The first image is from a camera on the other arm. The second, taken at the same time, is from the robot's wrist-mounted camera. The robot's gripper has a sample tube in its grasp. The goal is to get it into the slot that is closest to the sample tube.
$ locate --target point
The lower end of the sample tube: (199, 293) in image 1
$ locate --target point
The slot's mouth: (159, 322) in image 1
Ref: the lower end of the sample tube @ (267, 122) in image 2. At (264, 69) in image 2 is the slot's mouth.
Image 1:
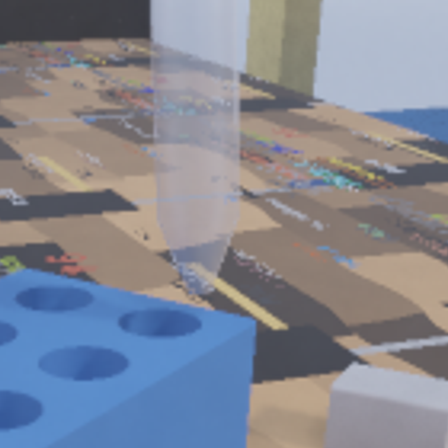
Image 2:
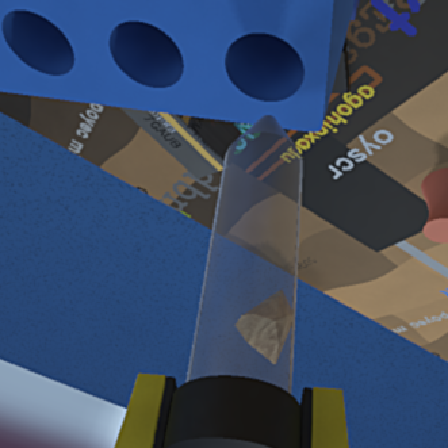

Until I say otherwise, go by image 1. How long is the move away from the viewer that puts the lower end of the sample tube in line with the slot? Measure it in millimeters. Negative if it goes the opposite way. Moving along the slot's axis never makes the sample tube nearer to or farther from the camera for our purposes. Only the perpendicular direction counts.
2.7

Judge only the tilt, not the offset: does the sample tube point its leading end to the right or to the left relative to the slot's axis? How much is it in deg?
right, 4 degrees

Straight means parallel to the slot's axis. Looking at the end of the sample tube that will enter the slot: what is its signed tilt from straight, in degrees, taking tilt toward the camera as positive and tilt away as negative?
14°

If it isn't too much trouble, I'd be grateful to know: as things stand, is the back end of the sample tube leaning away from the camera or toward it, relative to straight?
Away
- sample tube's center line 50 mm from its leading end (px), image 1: (195, 94)
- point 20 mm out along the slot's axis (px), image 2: (246, 121)
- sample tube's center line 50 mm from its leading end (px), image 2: (254, 246)
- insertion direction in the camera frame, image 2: [0.27, -0.89, 0.38]
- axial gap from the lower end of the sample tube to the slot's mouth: 9.5 mm
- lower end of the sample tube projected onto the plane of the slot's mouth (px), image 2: (275, 99)
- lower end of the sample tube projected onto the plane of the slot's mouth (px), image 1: (197, 327)
